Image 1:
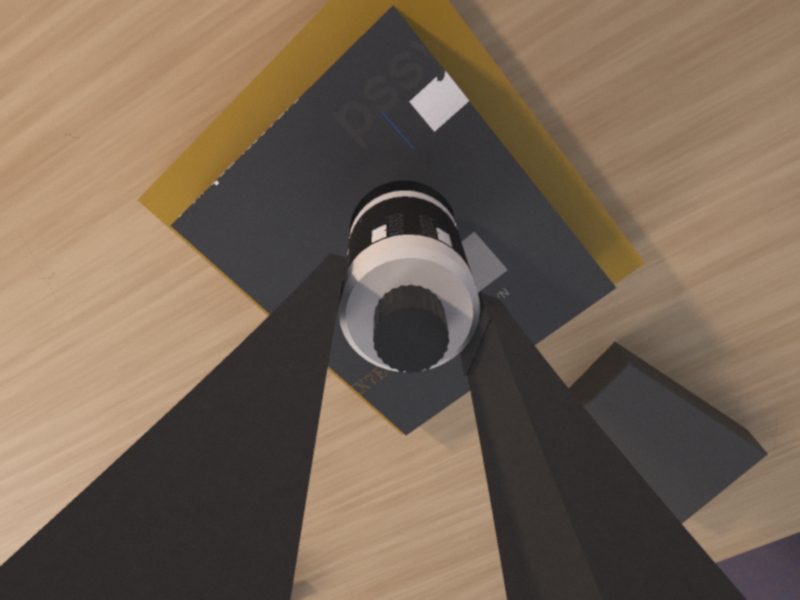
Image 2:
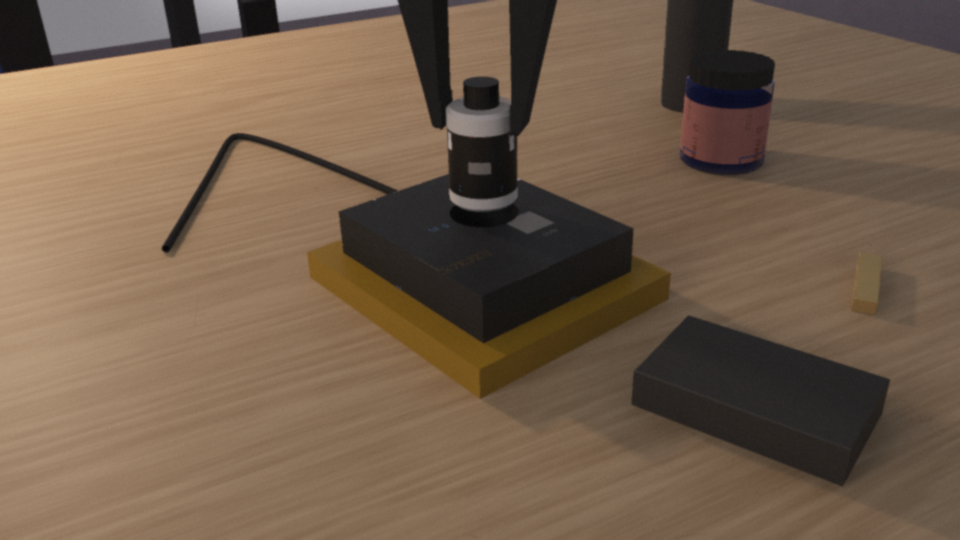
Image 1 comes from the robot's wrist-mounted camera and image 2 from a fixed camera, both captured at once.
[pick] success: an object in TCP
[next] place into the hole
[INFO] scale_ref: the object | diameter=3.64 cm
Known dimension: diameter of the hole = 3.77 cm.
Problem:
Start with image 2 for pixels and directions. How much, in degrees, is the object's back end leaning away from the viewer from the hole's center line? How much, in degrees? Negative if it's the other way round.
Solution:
-0.1
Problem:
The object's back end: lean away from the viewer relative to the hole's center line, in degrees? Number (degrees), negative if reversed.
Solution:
-0.1
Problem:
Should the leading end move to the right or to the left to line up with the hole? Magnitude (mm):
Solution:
left, 0.1 mm
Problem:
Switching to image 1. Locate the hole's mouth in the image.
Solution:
(403, 233)
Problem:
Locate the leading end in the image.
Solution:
(404, 242)
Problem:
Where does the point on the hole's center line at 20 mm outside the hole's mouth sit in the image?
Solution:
(404, 255)
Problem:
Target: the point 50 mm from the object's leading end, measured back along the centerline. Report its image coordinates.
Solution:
(409, 312)
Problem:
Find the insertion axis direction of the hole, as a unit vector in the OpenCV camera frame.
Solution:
[-0.02, -0.45, 0.89]
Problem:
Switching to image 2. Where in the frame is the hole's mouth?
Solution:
(483, 212)
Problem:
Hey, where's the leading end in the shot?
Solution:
(483, 198)
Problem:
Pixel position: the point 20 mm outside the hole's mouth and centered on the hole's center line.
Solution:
(483, 178)
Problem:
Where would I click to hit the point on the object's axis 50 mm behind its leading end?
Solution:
(481, 109)
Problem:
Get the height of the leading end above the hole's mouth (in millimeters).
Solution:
8.1 mm
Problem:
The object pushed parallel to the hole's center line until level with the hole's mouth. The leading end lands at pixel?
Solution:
(484, 212)
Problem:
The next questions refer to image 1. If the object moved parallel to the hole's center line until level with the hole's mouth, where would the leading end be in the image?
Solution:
(403, 233)
